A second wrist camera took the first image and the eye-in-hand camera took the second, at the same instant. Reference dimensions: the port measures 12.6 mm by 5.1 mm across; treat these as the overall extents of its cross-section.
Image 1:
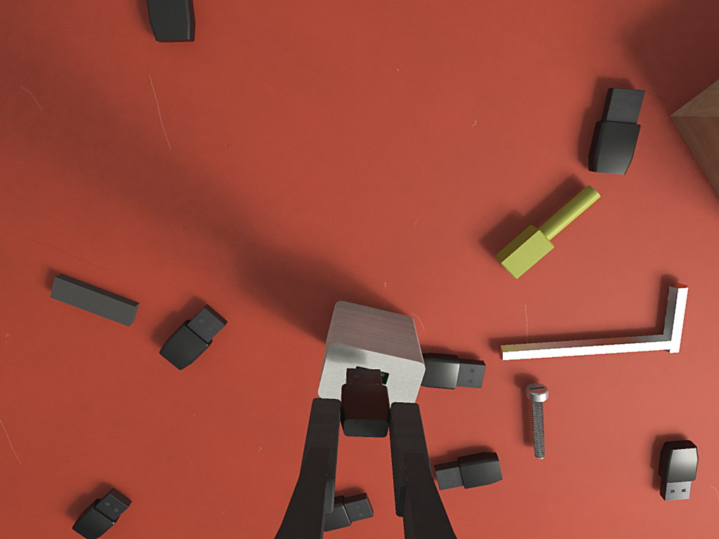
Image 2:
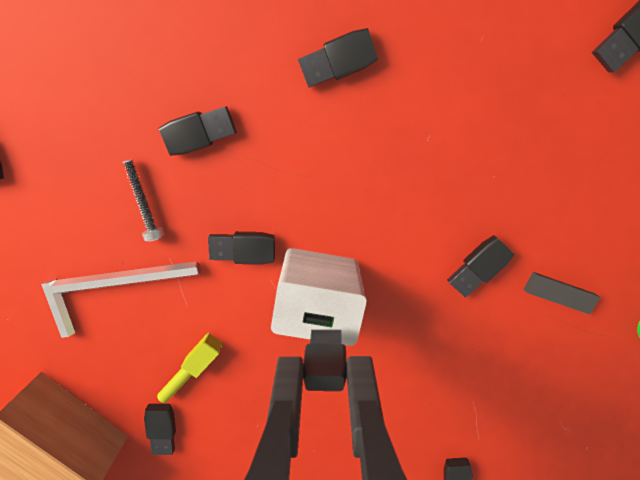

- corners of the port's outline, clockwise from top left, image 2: (304, 311), (334, 316), (332, 327), (302, 322)
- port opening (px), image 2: (318, 319)

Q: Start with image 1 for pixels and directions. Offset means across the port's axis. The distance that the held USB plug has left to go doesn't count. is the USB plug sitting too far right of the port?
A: no

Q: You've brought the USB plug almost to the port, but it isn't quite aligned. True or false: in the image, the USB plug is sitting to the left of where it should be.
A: True
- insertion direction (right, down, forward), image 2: [0.01, -0.31, 0.95]
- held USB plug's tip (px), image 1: (363, 373)
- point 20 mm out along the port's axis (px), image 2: (317, 346)

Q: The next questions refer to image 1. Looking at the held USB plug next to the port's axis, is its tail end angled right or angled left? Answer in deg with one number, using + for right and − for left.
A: +1

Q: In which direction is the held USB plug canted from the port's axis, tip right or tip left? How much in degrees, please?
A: left, 1 deg
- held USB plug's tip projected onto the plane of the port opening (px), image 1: (363, 366)
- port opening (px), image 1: (371, 375)
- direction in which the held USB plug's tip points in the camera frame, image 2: [0.03, -0.32, 0.95]
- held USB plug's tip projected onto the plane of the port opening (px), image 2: (326, 327)
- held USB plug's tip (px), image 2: (326, 334)
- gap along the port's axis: 5.3 mm
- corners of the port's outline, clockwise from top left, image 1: (356, 365), (389, 373), (386, 384), (352, 377)
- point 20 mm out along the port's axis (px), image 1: (372, 407)
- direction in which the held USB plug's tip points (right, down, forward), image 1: [-0.02, -0.31, 0.95]

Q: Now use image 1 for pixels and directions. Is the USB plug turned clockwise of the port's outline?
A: No.

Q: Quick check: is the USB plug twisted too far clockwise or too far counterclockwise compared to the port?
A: counterclockwise

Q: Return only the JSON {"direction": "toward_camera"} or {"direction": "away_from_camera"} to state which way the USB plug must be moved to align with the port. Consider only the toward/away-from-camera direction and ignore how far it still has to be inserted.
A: {"direction": "away_from_camera"}

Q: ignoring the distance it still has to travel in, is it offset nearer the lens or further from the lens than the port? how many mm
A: nearer the lens, 3.7 mm
